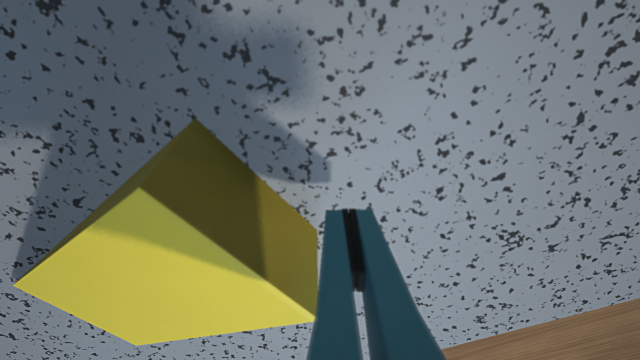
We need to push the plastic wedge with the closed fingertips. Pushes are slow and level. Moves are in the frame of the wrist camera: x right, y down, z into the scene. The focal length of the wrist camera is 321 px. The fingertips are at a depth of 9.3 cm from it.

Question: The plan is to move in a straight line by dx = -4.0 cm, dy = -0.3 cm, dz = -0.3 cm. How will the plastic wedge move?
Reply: It slides, and turns counterclockwise by about 15° (seen from above).

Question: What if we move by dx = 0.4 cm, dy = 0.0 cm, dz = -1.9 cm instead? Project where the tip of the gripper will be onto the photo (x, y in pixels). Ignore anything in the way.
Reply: (372, 226)

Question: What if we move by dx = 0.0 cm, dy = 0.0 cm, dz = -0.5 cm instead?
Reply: (349, 219)

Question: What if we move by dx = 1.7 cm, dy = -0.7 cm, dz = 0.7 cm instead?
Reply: (400, 191)

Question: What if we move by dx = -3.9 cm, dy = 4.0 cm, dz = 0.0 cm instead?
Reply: (213, 356)

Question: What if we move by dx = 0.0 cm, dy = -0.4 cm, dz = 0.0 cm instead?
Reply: (348, 204)

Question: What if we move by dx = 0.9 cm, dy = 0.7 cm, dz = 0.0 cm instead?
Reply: (380, 240)
